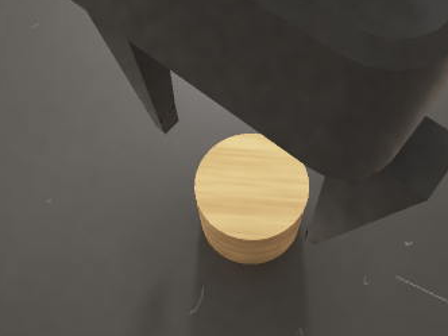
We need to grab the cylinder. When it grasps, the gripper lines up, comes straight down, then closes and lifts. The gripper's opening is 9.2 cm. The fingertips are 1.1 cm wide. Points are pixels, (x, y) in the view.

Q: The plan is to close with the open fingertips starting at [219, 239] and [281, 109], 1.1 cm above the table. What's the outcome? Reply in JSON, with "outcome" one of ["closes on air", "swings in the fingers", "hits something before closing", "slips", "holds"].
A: {"outcome": "hits something before closing"}
